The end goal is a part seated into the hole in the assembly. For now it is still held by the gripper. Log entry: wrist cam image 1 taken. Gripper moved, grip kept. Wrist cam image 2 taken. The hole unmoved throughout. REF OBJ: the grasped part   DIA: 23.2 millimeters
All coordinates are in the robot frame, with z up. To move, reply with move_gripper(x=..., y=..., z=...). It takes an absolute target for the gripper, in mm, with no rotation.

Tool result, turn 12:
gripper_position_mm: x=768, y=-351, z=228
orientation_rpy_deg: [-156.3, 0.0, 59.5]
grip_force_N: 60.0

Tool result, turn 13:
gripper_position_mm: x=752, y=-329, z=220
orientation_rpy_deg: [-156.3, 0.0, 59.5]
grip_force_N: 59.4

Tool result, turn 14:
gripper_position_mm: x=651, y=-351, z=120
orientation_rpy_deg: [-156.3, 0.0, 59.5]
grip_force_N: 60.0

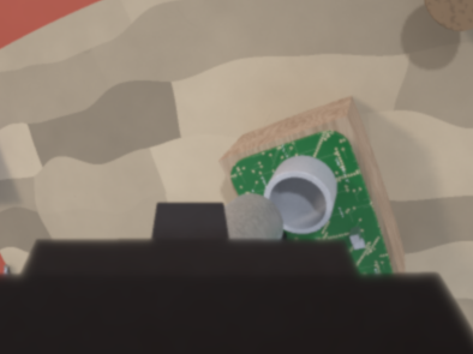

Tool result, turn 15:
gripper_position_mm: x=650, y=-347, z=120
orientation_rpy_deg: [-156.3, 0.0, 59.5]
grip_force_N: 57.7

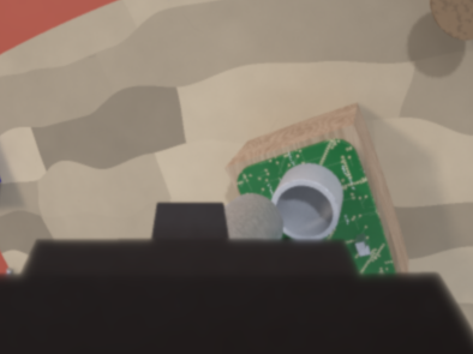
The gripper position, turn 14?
x=651, y=-351, z=120
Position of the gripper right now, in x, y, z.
x=650, y=-347, z=120
